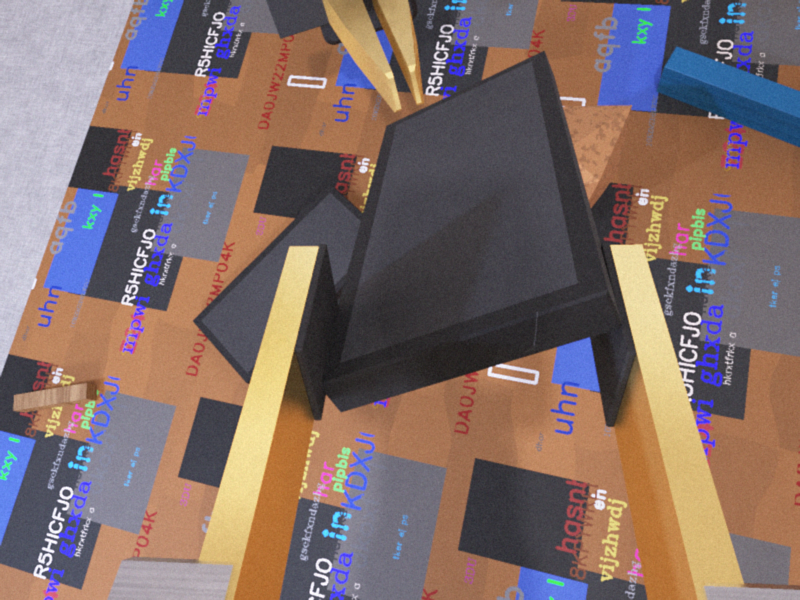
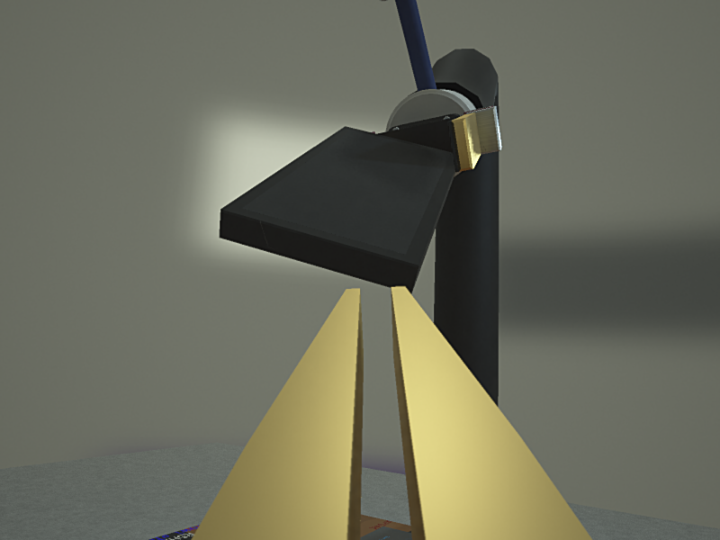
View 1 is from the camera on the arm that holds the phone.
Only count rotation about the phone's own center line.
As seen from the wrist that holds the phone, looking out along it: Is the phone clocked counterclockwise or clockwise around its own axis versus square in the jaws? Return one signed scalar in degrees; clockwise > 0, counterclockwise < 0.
-25
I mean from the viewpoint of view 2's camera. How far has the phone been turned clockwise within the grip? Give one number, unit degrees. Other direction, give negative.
25
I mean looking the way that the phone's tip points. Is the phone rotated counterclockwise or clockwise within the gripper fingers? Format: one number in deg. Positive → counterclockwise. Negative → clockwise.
25
